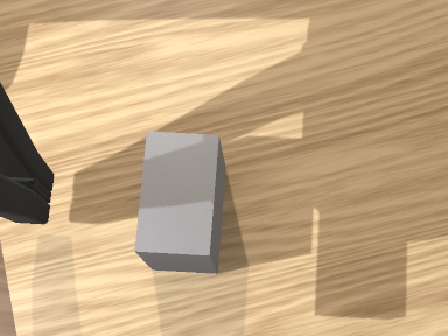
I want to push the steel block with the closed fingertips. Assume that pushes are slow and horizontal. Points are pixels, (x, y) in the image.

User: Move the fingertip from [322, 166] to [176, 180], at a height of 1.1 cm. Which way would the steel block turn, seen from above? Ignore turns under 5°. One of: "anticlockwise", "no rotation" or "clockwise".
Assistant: anticlockwise
